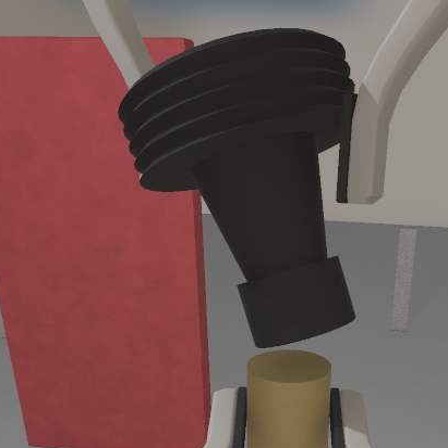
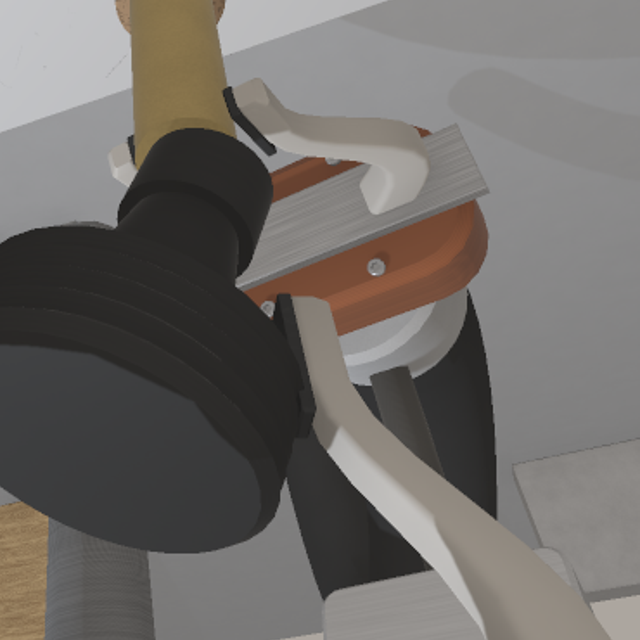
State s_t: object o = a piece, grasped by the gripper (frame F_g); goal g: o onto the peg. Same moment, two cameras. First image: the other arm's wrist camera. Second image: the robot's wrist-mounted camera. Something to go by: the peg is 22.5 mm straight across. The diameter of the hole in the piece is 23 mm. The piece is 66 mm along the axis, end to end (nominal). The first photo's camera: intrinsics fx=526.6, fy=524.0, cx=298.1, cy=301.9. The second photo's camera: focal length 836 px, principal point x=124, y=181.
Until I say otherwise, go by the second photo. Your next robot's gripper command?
Tilt the piece's tail end 21° right and 4° farther from the camera, pivoting on its leading end. Shift the piece 3.8 mm left and 1.5 mm farther from the camera. Then guide it straight on.
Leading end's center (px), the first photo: x=305, y=331
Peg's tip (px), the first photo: x=289, y=365
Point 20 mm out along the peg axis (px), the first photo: x=291, y=292
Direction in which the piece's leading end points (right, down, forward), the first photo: [0.28, 0.96, 0.08]
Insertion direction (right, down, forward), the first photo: [-0.03, 0.96, 0.28]
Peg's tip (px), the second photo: x=187, y=158
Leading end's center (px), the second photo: x=208, y=181
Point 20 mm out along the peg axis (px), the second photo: x=194, y=224
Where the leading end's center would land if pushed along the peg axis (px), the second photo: x=204, y=151
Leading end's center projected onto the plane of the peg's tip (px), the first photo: x=304, y=365
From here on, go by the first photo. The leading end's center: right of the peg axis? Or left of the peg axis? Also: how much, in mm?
Right, 4.1 mm
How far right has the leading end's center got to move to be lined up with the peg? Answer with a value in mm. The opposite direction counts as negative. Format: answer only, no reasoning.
-4.1
